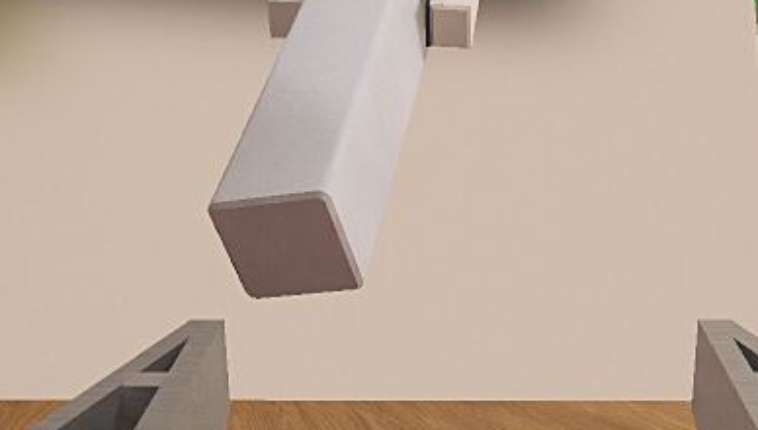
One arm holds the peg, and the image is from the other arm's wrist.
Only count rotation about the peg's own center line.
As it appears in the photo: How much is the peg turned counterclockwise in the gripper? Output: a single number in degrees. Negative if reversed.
14
